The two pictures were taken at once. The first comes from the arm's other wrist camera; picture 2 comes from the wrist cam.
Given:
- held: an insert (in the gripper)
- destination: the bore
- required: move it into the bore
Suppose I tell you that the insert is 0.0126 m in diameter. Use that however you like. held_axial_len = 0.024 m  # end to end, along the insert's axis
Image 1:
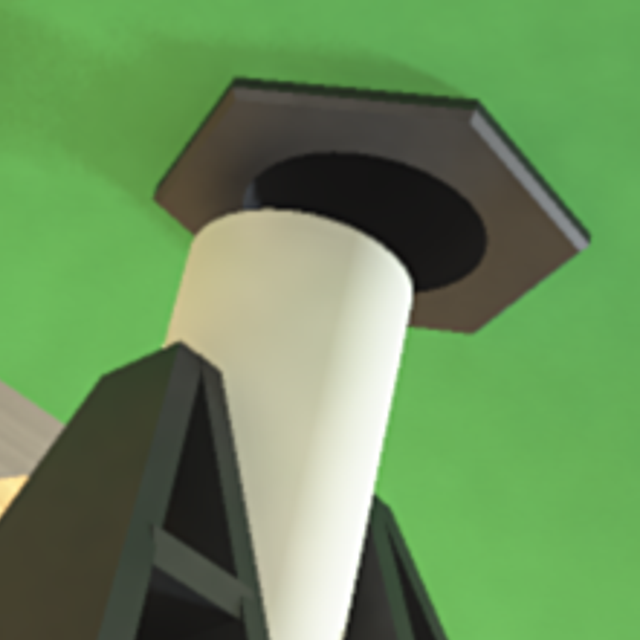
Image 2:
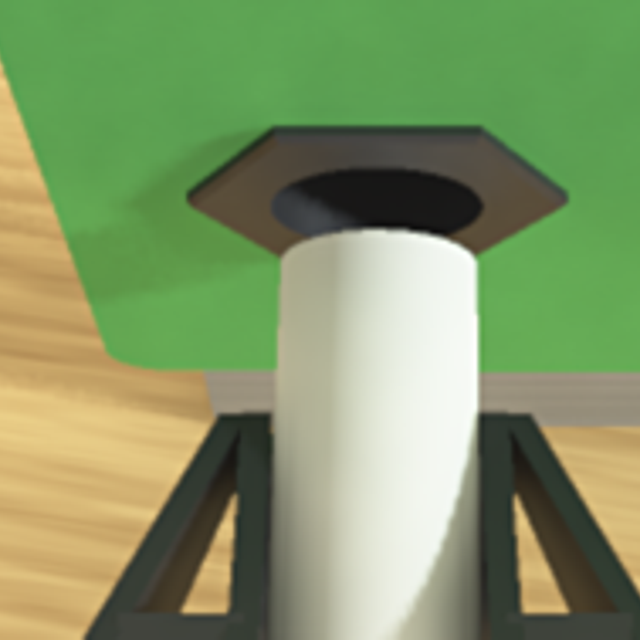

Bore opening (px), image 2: [377, 208]
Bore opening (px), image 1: [364, 227]
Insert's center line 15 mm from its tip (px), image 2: [375, 506]
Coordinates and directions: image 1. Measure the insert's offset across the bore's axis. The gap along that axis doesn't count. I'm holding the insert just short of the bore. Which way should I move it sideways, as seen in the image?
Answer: Right.
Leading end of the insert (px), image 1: [300, 277]
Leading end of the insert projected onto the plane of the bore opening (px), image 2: [378, 230]
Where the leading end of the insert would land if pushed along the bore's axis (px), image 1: [308, 241]
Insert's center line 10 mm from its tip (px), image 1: [262, 435]
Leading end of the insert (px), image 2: [378, 266]
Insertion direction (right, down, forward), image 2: [0.00, -0.84, 0.54]
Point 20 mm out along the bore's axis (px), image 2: [377, 536]
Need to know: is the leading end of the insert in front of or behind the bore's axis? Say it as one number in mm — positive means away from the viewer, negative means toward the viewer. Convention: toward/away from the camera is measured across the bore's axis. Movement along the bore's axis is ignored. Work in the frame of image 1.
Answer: 2.7
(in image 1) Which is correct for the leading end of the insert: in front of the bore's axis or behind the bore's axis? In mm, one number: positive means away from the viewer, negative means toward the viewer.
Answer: 2.7
